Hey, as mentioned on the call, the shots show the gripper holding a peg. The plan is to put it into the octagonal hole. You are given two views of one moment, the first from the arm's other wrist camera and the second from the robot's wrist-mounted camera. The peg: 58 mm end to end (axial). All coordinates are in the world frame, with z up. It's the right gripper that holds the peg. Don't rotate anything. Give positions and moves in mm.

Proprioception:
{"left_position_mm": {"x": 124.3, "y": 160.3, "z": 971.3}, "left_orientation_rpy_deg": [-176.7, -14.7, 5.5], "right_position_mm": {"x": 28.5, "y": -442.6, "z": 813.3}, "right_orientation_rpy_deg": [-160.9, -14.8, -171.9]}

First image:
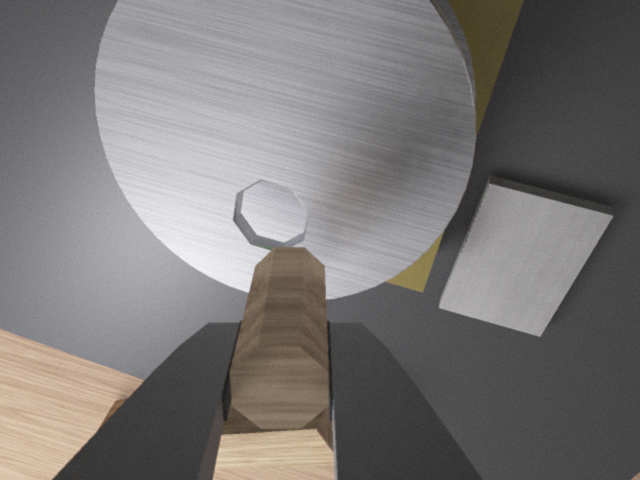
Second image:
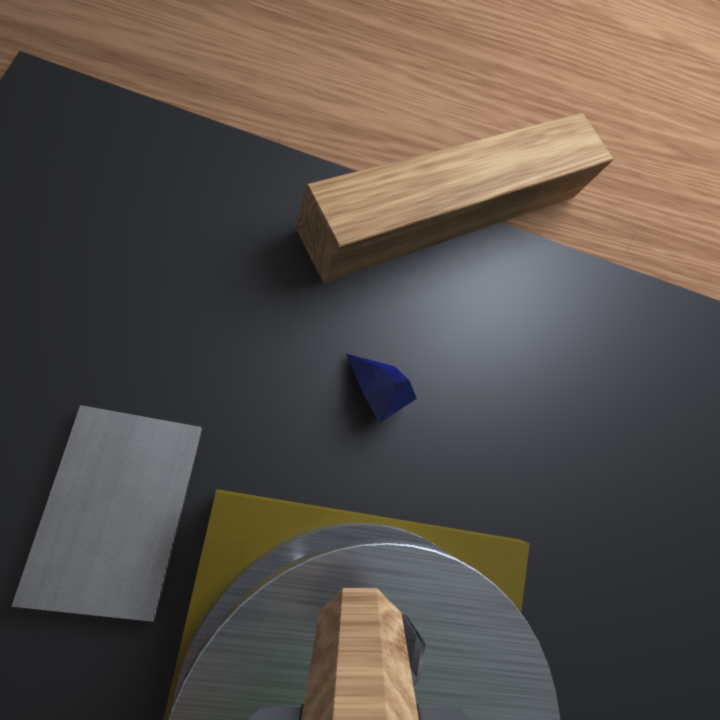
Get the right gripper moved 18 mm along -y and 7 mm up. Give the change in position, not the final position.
{"x": 0.0, "y": -18.0, "z": 7.0}
